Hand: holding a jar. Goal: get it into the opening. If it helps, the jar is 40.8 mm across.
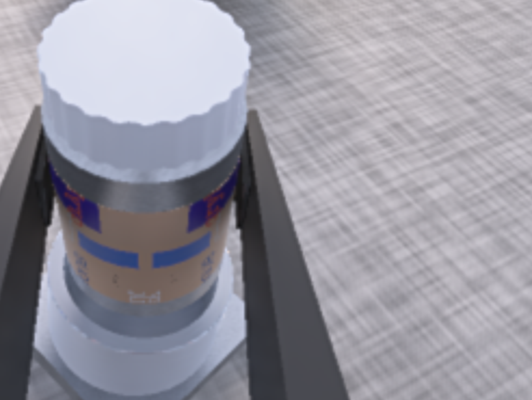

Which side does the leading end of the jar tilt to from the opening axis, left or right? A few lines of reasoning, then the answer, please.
Leading end at (145, 248)
50 mm back along its center line: (145, 114)
If it were straight, that would be at (169, 109)
The difference has a component of 23.3 px left
At about 4.9 px/mm, that's 23.3 / 4.9 = 4.8 mm
Its back end leans asin(4.8 / 50) = 6° that way, so its leading end points right
=> right

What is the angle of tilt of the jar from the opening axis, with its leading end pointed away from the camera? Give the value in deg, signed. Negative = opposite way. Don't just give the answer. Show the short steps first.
If it were straight, the jar would be seen about 35° from end-on
It's seen about 33° from end-on
Its back end leans 35 - 33 = 2° toward the camera, so its leading end points away from the camera
=> 2
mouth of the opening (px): (142, 266)
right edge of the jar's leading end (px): (215, 256)
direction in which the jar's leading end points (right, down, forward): [-0.04, 0.65, 0.76]
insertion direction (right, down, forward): [-0.14, 0.67, 0.73]
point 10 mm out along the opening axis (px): (145, 245)
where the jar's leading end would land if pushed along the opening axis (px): (142, 266)
